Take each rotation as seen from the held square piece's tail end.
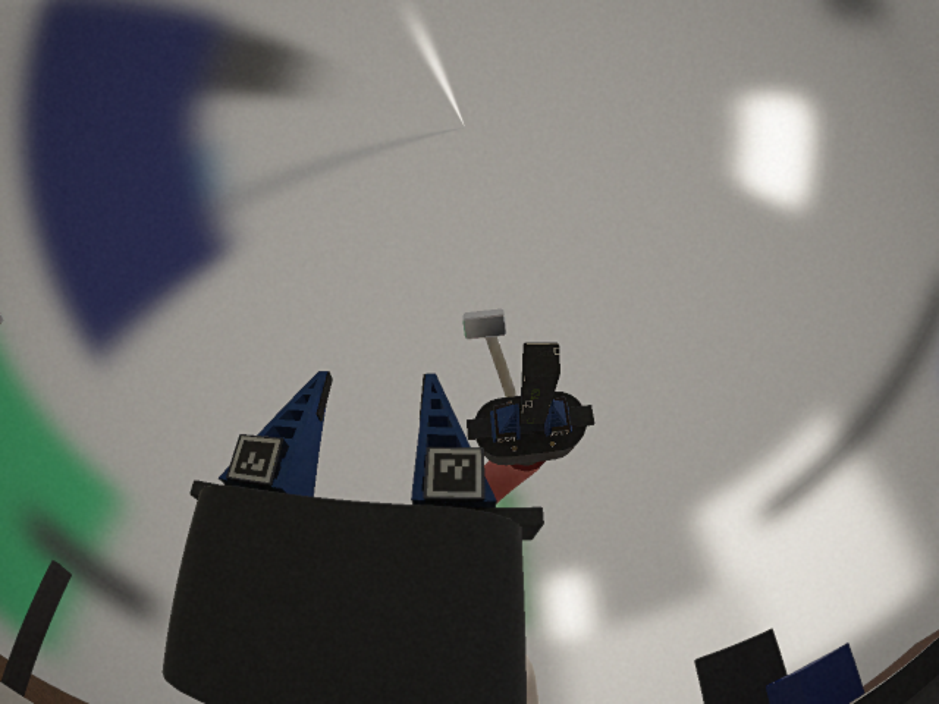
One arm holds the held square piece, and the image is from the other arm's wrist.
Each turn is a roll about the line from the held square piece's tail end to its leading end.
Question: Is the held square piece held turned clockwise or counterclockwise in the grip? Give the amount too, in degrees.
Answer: 7.8° counterclockwise

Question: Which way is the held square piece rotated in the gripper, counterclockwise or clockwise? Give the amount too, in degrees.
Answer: 7.8° counterclockwise
